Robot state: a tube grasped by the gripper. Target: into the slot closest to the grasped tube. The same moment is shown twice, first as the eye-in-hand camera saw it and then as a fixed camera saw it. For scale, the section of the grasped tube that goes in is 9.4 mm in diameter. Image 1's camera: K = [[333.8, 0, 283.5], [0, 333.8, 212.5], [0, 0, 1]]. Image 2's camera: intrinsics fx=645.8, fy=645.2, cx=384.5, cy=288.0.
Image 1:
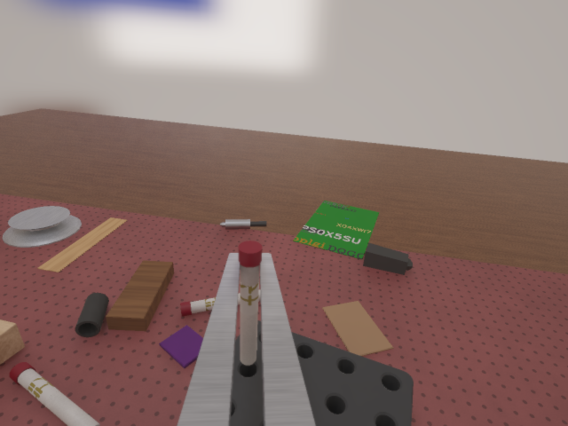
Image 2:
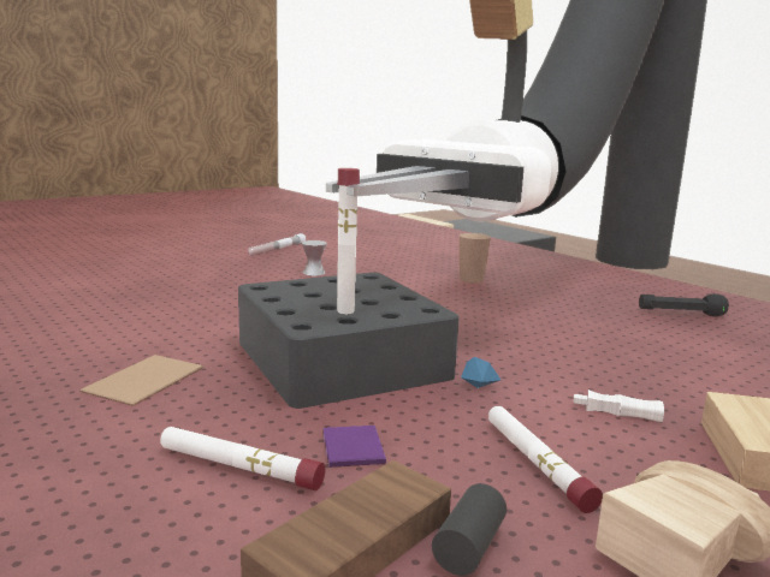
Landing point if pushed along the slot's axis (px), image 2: (345, 321)
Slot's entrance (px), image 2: (347, 320)
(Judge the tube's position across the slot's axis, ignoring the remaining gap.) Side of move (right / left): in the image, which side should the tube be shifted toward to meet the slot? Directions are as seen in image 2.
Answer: Right
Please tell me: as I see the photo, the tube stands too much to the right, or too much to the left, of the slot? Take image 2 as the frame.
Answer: Too much to the left
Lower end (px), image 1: (248, 359)
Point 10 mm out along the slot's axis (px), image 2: (347, 302)
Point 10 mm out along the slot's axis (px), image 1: (248, 356)
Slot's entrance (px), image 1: (248, 368)
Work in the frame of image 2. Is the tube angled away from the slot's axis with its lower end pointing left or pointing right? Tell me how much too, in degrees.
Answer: 0°
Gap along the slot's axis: 5.5 mm
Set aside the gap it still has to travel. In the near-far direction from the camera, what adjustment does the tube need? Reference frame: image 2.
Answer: Move it farther from the camera.
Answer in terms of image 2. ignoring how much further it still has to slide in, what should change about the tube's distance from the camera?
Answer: make it farther
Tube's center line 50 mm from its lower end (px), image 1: (249, 290)
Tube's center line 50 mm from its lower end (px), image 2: (347, 219)
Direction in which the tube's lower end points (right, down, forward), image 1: [-0.06, 0.90, 0.44]
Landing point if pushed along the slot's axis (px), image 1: (248, 365)
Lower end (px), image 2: (345, 311)
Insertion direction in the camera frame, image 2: [-0.04, 0.96, 0.27]
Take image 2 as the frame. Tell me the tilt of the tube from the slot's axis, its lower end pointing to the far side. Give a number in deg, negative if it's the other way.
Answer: 0
